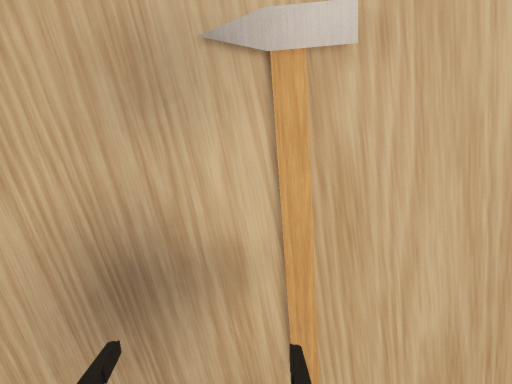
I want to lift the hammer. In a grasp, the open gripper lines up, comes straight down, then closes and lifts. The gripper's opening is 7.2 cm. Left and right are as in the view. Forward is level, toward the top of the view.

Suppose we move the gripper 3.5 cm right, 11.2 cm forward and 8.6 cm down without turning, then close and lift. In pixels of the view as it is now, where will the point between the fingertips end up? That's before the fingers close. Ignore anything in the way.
(287, 60)

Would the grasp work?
No
